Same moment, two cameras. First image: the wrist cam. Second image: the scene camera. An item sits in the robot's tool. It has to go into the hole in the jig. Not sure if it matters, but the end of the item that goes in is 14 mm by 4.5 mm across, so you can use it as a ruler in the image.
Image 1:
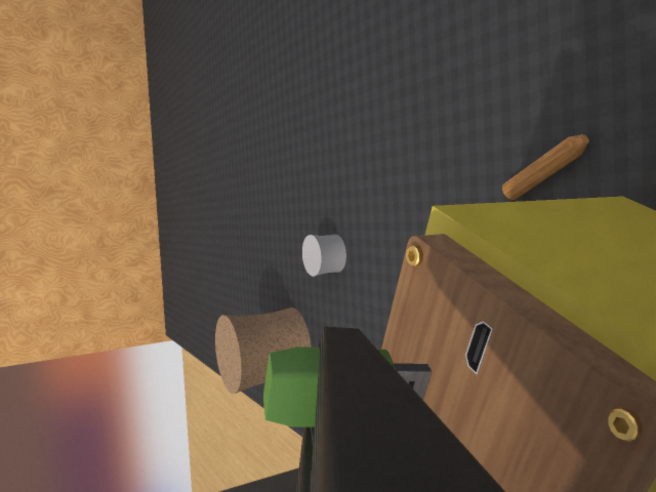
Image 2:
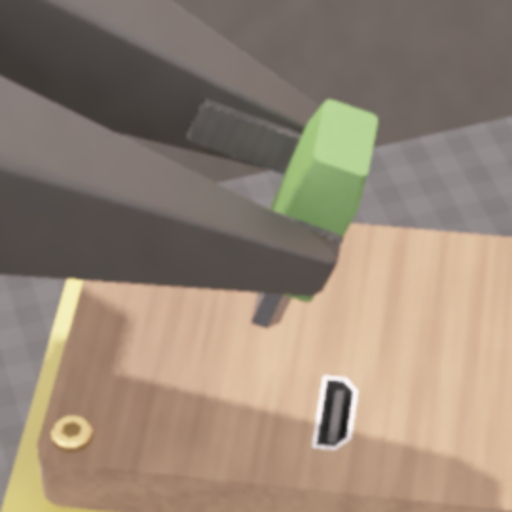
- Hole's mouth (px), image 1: [477, 345]
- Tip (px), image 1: [422, 388]
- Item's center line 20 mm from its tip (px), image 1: [340, 387]
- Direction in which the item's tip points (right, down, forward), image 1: [0.97, 0.07, 0.22]
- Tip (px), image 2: [271, 296]
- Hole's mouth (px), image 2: [336, 413]
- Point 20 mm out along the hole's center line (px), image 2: [336, 330]
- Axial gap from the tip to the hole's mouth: 27 mm
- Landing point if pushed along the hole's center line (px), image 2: [273, 408]
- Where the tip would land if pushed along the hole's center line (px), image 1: [504, 368]

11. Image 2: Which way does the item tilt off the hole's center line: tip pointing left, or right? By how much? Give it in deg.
Left, 18 deg

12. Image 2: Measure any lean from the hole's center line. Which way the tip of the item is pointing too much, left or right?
It points too much to the left.

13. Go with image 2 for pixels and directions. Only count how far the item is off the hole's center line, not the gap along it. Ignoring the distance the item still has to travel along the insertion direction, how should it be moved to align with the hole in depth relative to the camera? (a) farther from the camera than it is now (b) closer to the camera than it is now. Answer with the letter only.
b

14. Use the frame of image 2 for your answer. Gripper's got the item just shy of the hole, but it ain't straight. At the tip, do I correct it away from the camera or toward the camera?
Toward

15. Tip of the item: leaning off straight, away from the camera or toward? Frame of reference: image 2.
Away

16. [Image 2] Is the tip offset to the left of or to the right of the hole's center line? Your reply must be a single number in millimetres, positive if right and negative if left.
-10

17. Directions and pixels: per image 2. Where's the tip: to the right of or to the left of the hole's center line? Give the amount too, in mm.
Left, 10 mm

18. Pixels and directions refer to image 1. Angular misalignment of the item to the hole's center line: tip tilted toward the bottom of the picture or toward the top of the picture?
Down

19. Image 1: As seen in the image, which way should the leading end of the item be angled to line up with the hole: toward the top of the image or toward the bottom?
top
